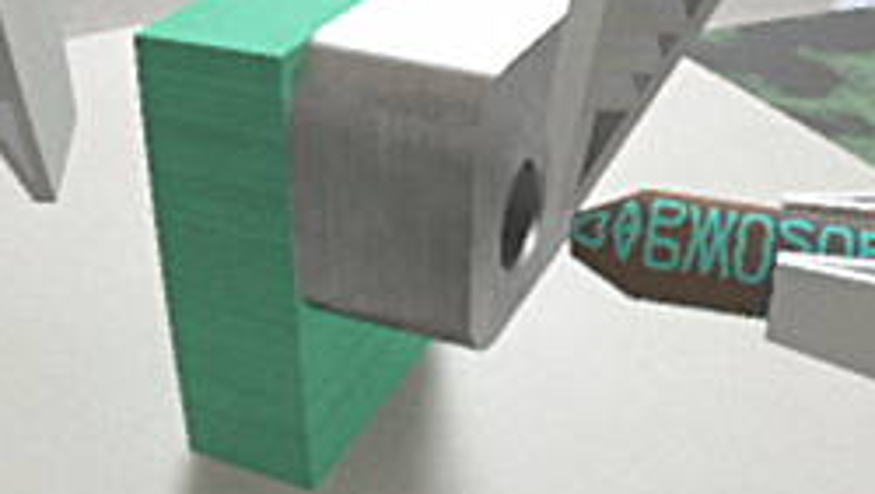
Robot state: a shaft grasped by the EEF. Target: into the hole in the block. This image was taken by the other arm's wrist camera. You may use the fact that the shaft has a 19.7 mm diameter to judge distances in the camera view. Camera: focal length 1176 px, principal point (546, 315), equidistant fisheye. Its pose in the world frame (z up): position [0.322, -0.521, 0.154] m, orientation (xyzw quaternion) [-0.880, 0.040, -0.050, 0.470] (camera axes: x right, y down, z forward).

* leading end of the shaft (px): (572, 234)
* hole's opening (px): (523, 215)
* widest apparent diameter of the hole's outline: 115 px
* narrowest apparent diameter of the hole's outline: 34 px
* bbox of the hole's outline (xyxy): [502, 159, 543, 271]
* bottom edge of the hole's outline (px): (511, 272)
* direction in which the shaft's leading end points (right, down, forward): [-0.98, -0.16, 0.15]
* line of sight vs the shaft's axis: 82 degrees
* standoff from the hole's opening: 7 mm
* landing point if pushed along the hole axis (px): (532, 225)
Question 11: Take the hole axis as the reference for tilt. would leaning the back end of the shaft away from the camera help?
no
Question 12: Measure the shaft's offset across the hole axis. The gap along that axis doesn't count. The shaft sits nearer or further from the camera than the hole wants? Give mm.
Further, 6 mm.
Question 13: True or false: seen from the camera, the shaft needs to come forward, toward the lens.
True
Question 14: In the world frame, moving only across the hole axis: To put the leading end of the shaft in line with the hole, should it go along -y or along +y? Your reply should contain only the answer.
-y
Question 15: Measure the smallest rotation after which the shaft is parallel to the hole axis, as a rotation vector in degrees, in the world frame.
[0, 0, -8]
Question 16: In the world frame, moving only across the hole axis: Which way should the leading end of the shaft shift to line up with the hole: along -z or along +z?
+z
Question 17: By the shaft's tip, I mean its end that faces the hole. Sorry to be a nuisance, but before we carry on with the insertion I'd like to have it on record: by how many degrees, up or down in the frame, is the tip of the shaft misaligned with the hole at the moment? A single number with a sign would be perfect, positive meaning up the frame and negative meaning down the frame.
-4°
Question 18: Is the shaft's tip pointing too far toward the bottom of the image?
Yes
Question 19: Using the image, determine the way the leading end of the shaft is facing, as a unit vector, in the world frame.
[-0.95, 0.32, 0.00]
